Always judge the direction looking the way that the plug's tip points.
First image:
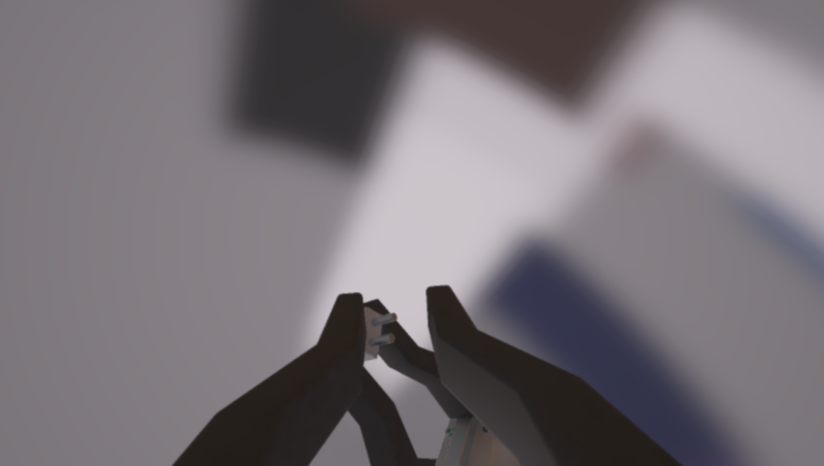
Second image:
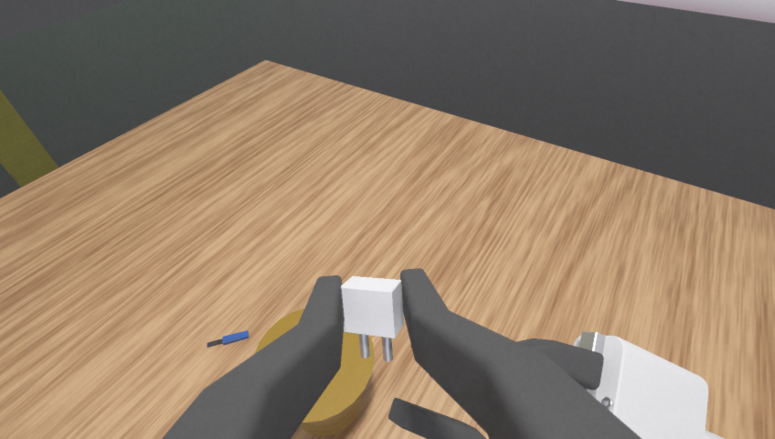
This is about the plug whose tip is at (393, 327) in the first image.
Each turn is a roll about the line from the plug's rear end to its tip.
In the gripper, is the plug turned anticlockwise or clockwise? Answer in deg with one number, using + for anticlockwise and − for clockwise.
-24
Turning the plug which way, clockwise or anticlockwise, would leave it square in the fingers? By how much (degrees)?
24 deg anticlockwise
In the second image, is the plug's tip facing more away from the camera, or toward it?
Away
